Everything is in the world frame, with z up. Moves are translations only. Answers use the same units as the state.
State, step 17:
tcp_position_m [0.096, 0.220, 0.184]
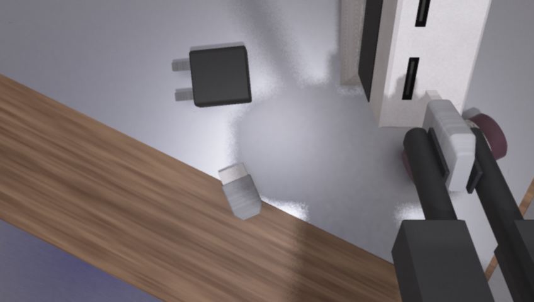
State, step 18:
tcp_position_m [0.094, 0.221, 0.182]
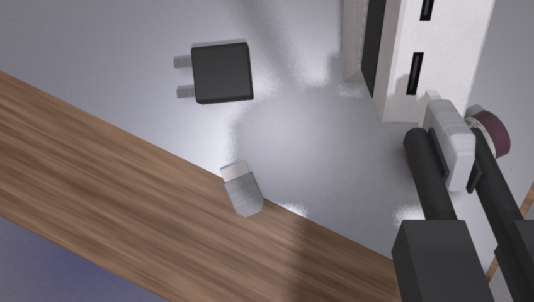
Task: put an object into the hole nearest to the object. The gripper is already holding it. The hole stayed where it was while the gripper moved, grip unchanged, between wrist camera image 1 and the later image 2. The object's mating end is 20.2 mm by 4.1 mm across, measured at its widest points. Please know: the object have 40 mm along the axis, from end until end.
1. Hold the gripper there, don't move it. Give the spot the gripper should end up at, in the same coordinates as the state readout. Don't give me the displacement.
[0.094, 0.221, 0.182]
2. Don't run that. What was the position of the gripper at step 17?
[0.096, 0.220, 0.184]
